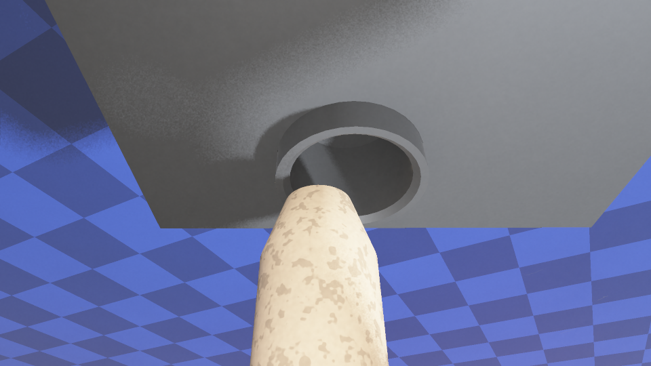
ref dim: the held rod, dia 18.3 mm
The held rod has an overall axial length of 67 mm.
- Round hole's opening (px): (351, 184)
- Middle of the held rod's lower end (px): (318, 205)
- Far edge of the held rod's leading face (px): (319, 224)
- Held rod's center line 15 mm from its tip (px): (318, 285)
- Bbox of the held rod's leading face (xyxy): [285, 185, 351, 224]
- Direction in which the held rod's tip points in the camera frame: [-0.01, -0.77, 0.64]
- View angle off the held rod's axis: 53°
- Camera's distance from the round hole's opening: 7.0 cm
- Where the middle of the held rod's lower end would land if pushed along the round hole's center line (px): (318, 200)

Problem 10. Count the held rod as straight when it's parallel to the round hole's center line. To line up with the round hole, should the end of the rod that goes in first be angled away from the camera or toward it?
away

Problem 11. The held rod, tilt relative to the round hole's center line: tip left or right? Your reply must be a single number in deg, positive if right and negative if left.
0

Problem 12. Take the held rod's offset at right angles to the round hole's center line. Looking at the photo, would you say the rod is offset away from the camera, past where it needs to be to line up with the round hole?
Yes

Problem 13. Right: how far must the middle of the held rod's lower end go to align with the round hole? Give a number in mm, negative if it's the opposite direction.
5.8

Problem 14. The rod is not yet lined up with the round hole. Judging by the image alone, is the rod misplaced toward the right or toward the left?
Toward the left
